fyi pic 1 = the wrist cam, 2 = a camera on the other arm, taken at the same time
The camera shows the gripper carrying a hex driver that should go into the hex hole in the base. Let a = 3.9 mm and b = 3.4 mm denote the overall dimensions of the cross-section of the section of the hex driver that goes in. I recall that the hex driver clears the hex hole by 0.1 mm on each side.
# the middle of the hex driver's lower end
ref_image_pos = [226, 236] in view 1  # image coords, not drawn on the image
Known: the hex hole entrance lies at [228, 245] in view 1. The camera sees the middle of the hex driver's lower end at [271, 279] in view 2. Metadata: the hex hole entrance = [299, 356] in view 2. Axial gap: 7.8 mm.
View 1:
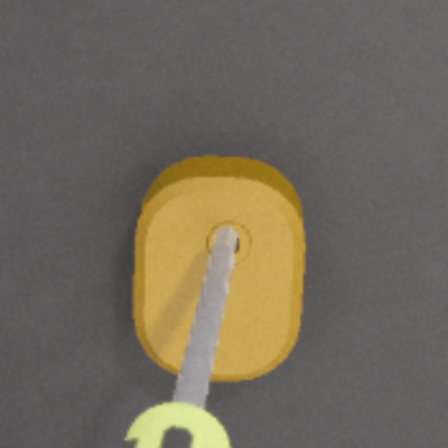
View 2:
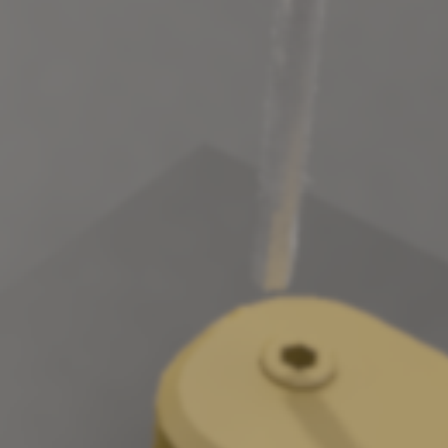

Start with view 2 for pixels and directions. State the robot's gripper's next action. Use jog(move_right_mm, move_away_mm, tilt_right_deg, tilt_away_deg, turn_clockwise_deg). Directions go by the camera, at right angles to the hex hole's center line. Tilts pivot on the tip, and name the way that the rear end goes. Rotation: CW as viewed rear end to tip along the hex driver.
jog(3.8, -1.6, 1, 2, -15)
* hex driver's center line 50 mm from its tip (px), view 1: [199, 352]
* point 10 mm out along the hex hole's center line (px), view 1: [227, 264]
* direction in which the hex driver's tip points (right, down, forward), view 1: [0.09, -0.41, 0.91]
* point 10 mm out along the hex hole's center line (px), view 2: [311, 278]
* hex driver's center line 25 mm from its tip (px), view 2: [294, 65]
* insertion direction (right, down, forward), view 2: [-0.08, 0.69, 0.72]
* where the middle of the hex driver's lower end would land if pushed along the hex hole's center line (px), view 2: [262, 340]
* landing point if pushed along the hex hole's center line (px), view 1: [227, 222]
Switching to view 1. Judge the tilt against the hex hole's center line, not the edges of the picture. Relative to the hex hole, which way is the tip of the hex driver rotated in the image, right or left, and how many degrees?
Right, 3 degrees
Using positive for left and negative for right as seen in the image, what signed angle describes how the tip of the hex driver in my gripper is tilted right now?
-3°
